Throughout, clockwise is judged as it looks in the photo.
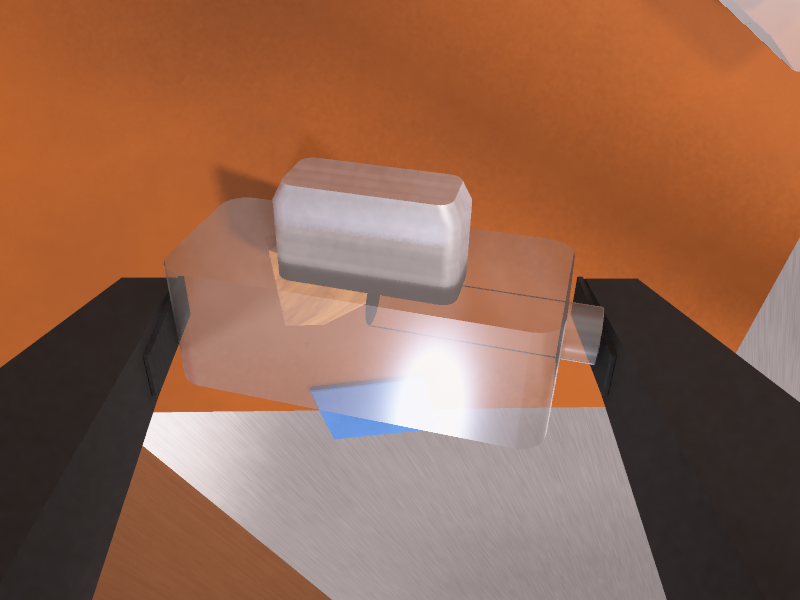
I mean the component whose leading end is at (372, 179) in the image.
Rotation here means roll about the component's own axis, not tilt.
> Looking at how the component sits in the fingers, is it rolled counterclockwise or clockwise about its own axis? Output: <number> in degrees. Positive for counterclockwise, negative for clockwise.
-16

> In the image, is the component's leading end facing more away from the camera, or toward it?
toward
